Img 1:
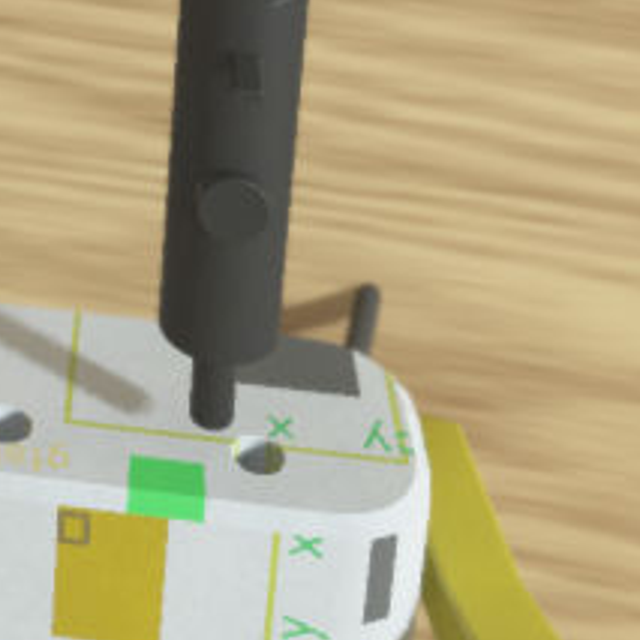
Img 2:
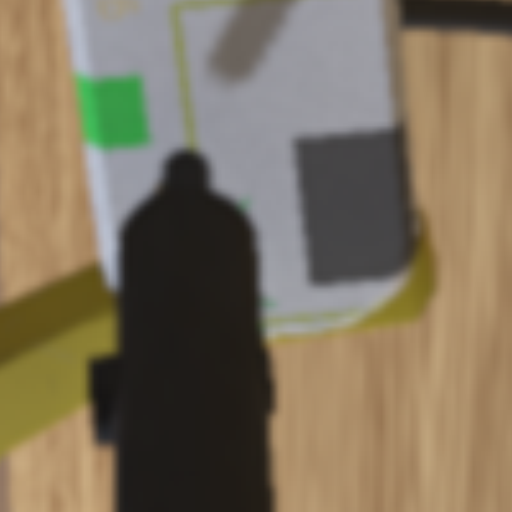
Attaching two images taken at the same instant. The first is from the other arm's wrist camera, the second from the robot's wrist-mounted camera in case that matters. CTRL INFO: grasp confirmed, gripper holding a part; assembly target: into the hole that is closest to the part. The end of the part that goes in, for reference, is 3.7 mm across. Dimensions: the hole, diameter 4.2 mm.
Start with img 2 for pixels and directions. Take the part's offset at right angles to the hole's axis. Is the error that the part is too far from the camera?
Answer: No
